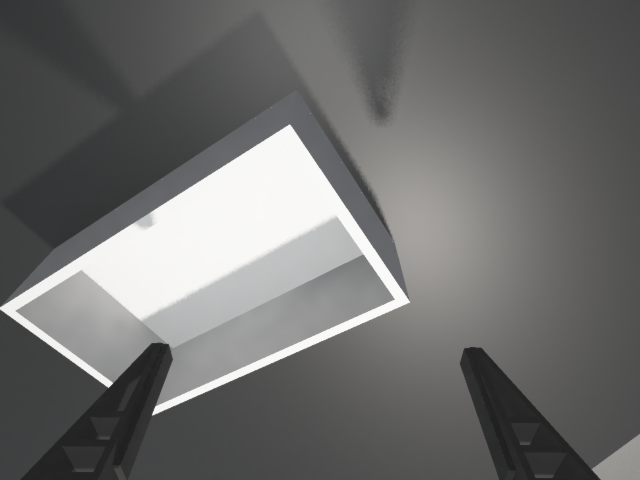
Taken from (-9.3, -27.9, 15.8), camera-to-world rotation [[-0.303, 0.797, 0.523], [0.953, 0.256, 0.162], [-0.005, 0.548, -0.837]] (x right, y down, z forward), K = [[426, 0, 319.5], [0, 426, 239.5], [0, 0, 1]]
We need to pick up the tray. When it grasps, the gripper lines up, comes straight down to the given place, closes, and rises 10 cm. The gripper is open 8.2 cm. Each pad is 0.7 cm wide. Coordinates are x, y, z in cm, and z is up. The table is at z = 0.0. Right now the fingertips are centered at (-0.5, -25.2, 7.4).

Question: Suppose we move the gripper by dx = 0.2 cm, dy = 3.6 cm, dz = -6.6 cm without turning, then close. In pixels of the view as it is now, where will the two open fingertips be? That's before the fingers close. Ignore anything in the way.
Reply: (300, 254) and (491, 257)

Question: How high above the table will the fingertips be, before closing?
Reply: 0.8 cm

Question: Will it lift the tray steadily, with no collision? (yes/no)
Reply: yes
